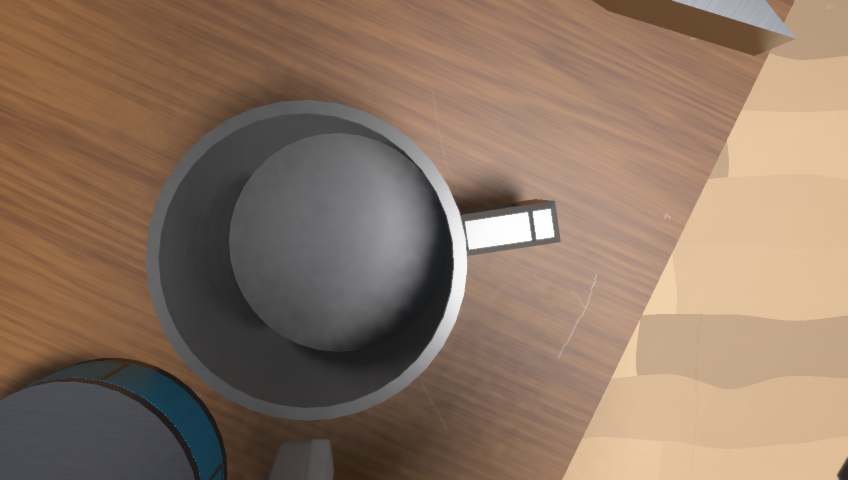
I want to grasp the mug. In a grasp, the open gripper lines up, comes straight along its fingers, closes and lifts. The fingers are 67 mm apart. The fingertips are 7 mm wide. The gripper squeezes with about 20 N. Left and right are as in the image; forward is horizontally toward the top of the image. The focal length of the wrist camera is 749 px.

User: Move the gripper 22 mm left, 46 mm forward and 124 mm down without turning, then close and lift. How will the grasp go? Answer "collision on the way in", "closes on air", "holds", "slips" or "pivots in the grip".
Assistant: holds

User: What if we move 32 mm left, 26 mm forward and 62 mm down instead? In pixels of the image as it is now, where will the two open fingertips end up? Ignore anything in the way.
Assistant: (217, 228) and (533, 229)
